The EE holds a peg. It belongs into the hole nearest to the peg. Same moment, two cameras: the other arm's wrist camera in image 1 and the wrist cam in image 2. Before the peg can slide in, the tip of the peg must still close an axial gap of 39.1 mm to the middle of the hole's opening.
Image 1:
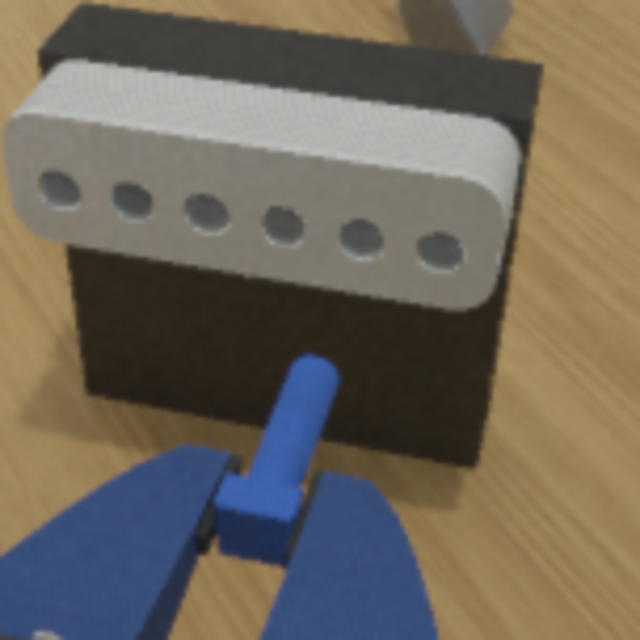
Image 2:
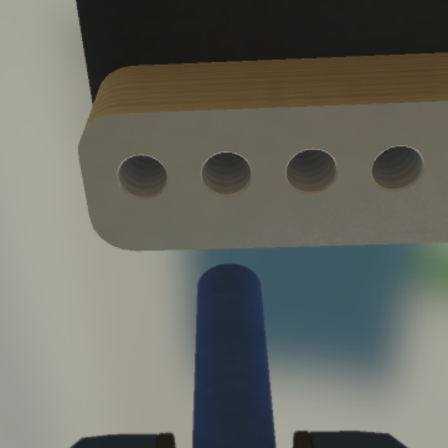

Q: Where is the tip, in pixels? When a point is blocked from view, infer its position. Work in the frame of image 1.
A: (316, 371)

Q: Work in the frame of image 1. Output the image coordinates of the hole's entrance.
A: (360, 239)

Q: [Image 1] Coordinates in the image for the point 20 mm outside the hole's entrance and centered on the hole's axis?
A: (339, 294)

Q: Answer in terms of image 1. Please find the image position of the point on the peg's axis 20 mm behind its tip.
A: (290, 441)

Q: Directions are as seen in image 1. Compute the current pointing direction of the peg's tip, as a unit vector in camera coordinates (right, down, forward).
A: [0.25, -0.64, 0.73]

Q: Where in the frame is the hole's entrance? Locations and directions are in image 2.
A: (226, 174)

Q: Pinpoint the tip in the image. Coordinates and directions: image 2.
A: (229, 282)

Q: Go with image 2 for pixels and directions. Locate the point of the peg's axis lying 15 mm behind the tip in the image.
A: (231, 357)

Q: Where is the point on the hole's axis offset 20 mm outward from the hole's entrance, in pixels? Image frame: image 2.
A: (228, 232)

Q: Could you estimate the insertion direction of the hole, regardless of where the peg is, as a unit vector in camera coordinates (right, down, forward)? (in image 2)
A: [0.02, -0.57, 0.82]

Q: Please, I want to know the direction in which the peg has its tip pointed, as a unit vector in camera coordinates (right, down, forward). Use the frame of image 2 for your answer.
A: [0.02, -0.57, 0.82]

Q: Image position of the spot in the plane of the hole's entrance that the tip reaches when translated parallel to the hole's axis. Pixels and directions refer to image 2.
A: (225, 155)

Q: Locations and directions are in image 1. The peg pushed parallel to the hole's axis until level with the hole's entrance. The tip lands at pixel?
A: (360, 256)

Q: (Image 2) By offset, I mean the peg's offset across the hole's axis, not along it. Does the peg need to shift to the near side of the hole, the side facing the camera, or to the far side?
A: far

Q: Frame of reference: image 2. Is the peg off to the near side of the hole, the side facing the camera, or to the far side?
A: near
